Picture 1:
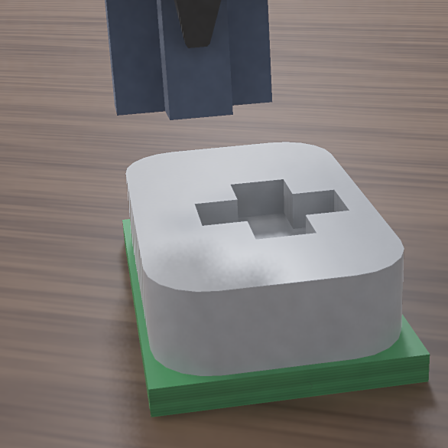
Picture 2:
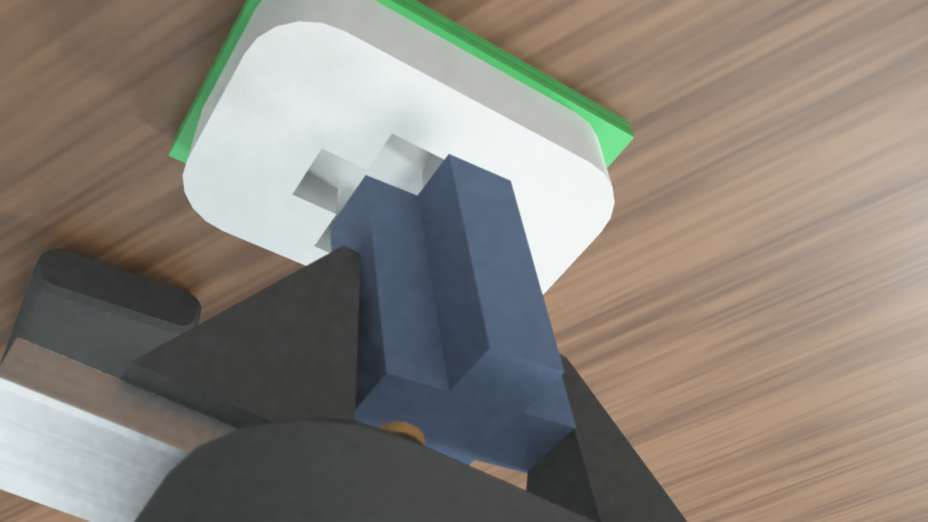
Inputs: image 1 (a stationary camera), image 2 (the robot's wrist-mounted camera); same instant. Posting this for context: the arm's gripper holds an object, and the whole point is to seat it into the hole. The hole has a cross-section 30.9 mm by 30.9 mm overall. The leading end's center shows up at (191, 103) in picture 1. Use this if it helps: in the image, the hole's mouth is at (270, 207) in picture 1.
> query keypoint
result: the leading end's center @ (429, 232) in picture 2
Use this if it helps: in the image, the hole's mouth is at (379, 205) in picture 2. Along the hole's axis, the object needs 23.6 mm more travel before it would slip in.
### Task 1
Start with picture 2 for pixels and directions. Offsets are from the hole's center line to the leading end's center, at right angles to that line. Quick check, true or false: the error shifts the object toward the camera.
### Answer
True

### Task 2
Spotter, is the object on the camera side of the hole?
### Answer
Yes

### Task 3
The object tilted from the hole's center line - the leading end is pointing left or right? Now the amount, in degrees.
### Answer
5° left

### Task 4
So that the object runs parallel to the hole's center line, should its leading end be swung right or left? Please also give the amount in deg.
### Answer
5° right

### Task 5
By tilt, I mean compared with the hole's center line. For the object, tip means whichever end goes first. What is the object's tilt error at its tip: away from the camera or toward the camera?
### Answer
The tip is off by 3° toward the camera.

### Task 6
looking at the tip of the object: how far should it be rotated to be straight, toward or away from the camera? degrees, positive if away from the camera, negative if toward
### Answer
+3°
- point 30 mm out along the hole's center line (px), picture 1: (266, 67)
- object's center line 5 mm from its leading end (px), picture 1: (190, 78)
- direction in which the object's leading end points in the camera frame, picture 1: [0.06, 0.95, 0.30]
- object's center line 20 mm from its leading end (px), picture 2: (444, 322)
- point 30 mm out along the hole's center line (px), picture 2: (376, 314)
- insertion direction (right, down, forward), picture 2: [-0.05, -0.66, 0.75]
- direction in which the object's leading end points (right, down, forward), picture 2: [-0.14, -0.69, 0.71]
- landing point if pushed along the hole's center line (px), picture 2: (426, 151)
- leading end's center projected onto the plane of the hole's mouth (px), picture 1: (198, 212)
